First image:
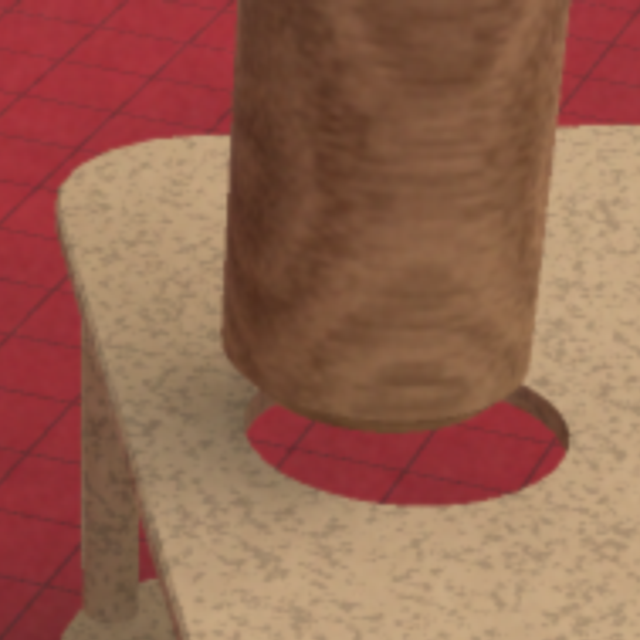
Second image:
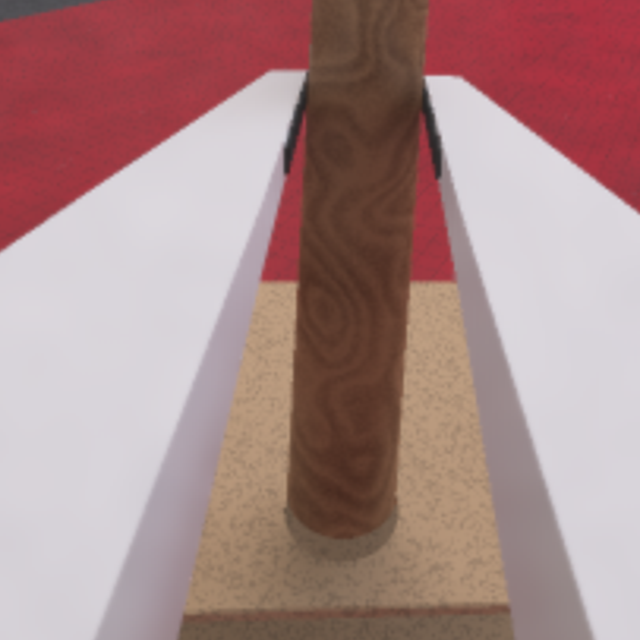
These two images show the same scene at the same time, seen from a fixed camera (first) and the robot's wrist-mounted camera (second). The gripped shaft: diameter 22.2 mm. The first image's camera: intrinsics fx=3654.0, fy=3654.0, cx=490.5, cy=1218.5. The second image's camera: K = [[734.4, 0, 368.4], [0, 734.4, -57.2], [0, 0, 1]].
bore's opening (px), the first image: [406, 428]
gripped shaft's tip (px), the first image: [374, 371]
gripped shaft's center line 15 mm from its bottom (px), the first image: [390, 173]
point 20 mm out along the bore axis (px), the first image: [421, 164]
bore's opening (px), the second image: [341, 507]
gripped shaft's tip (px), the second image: [341, 498]
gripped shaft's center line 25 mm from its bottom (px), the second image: [347, 383]
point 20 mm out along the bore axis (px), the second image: [344, 419]
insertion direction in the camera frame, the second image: [-0.03, 0.99, 0.12]
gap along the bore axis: 4 mm
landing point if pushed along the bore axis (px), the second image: [340, 518]
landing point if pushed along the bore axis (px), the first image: [371, 427]
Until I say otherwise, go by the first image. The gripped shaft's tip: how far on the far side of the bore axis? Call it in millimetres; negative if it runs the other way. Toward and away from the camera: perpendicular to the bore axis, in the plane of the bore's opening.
0
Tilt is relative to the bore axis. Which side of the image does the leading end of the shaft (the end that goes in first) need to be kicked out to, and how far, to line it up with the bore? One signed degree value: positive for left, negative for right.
-2°
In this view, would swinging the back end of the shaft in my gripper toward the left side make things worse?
No
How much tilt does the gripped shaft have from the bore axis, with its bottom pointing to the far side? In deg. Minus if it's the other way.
1
